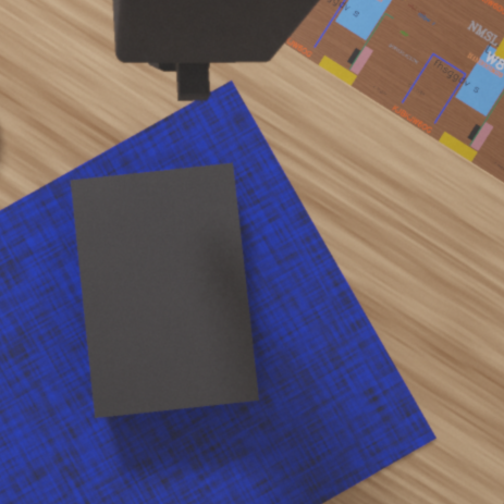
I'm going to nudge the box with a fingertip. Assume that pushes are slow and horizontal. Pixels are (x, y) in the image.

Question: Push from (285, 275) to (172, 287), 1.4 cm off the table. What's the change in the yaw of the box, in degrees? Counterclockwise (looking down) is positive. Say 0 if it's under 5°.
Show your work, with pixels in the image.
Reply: In the image, it goes mostly left.
The center of mass is at (164, 288).
The push's line passes through the center of mass.
Pushing left, through the center of mass, slides it with almost no turn.
Answer: 0
